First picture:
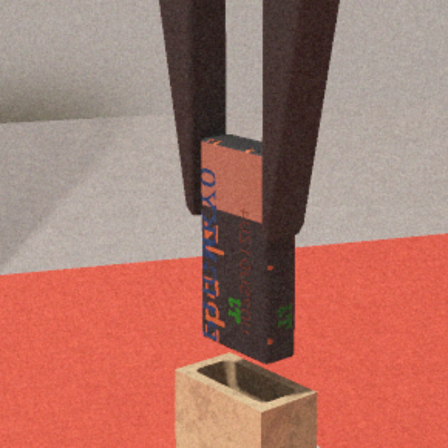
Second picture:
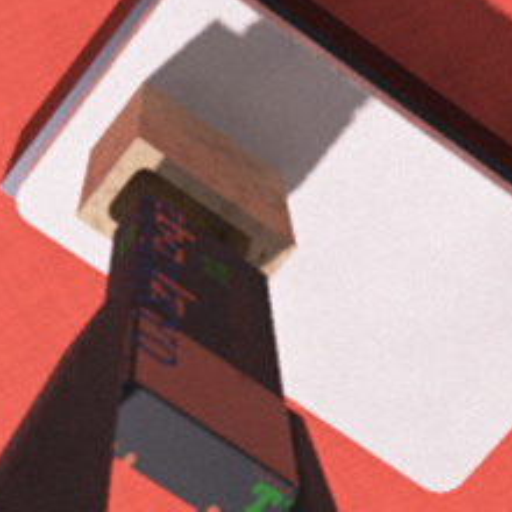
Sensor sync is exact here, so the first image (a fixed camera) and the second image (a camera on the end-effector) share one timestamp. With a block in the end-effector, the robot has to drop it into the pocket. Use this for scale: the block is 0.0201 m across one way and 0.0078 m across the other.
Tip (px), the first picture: (247, 345)
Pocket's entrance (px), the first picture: (244, 380)
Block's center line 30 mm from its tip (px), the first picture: (247, 194)
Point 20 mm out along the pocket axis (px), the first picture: (244, 281)
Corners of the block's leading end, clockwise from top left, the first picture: (200, 336), (230, 326), (297, 355), (266, 366)
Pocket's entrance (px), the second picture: (186, 232)
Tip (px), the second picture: (191, 256)
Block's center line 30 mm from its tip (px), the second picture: (192, 400)
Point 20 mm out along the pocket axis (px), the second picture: (187, 311)
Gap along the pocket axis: 7.0 mm
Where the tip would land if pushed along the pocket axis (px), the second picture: (190, 230)
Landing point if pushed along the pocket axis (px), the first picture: (247, 380)
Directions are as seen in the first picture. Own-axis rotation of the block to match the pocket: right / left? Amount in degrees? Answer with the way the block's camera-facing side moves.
0°
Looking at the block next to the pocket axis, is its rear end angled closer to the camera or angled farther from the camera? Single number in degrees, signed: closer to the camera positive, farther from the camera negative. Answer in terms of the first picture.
0
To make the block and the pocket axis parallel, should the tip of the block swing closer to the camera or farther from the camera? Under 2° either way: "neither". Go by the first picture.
neither
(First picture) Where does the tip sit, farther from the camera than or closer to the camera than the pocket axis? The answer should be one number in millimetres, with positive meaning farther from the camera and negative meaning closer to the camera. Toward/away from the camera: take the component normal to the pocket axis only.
0.1
